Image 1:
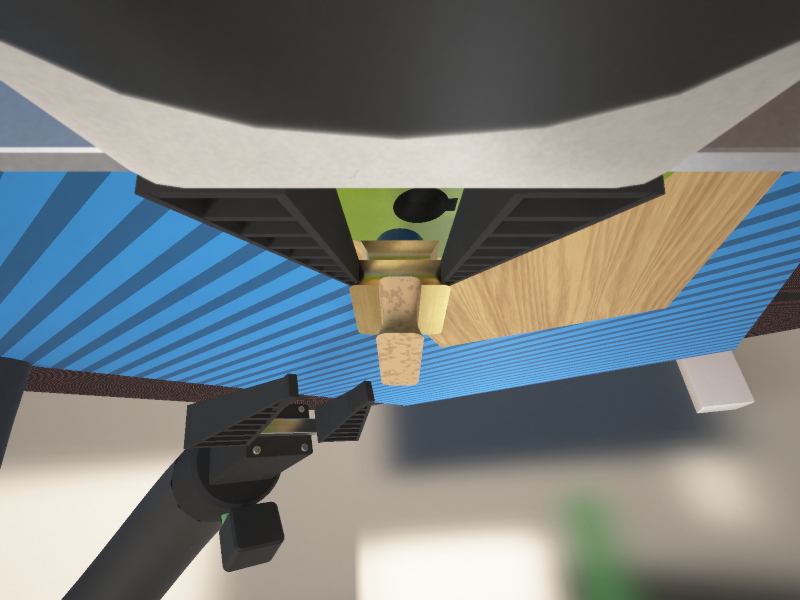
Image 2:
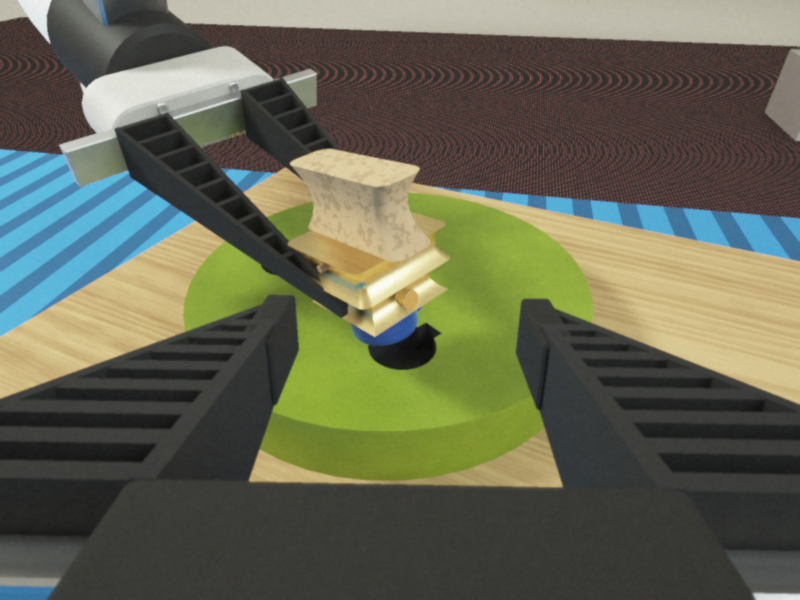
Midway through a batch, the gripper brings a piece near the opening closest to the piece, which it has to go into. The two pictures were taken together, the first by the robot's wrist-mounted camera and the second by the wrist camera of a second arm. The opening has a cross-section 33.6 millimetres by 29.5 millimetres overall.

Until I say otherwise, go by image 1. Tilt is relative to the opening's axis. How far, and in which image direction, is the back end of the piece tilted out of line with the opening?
3° to the left
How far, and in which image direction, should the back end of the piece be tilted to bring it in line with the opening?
3° to the right
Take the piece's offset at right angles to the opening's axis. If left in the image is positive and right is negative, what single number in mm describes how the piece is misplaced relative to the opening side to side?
+13.0 mm
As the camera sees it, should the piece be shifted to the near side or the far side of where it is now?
the near side
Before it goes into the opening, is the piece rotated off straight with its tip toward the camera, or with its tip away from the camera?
It's rotated with its tip away from the camera.
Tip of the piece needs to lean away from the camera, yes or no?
No
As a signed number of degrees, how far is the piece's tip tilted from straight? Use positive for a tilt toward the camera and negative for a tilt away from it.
-10°
